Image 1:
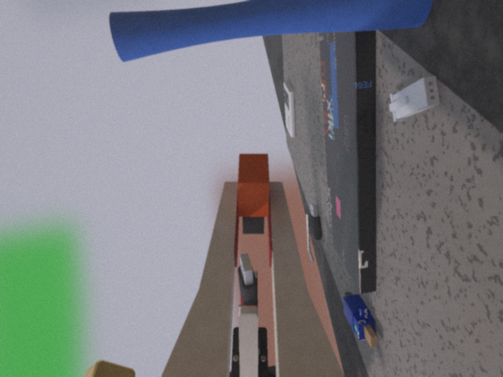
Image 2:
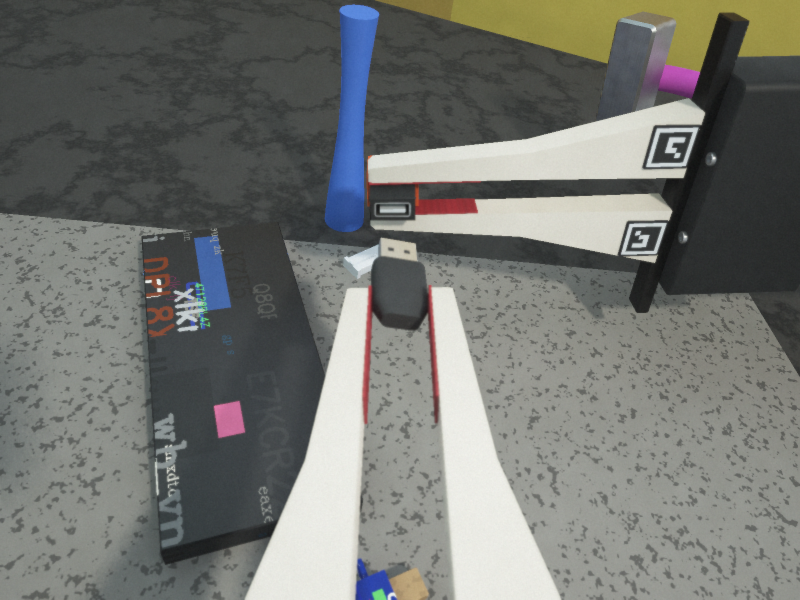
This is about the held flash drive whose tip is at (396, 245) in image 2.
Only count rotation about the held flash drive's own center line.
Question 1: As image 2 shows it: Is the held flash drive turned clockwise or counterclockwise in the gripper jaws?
Clockwise
